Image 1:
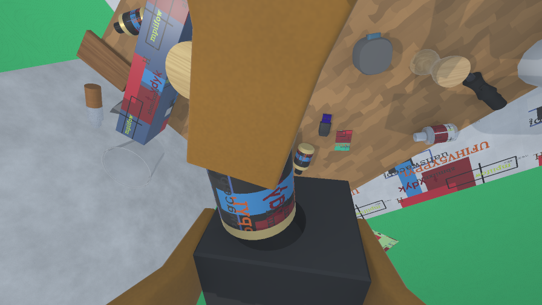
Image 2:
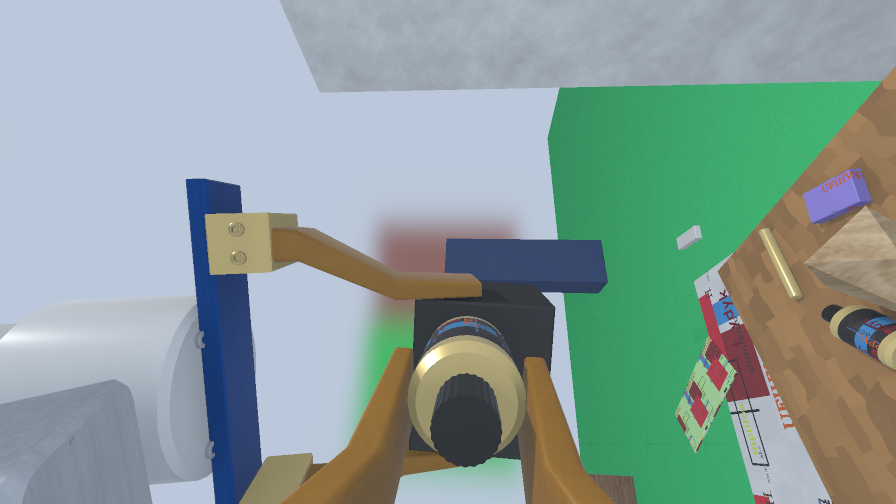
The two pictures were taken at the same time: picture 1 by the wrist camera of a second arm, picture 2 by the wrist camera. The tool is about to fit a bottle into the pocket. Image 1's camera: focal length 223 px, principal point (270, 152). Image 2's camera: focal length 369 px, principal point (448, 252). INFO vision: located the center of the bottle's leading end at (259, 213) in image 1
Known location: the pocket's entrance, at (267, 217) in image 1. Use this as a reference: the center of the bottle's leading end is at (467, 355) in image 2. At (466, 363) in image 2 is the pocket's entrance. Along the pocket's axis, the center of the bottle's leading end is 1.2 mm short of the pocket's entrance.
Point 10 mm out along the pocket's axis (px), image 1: (267, 194)
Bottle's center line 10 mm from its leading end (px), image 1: (255, 190)
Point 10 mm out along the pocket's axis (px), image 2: (466, 377)
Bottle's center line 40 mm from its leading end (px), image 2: (466, 408)
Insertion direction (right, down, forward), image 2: [0.07, -0.08, 0.99]
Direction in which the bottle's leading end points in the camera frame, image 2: [0.06, 0.02, 1.00]
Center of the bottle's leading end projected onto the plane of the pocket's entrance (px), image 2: (467, 354)
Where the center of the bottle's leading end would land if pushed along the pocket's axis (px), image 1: (259, 216)

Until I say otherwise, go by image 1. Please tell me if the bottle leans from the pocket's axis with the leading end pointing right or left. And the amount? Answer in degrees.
Right, 5.7 degrees

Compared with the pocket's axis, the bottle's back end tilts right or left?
Left

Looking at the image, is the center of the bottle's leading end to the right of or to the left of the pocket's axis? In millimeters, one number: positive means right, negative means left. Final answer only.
-2.9

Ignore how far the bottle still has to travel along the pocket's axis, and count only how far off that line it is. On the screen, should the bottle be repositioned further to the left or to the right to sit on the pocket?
It should be repositioned further to the right.

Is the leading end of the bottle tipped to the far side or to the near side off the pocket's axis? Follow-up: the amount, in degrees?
Near side, 1.8 degrees

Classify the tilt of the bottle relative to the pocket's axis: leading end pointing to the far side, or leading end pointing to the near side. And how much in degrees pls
Near side, 1.8 degrees
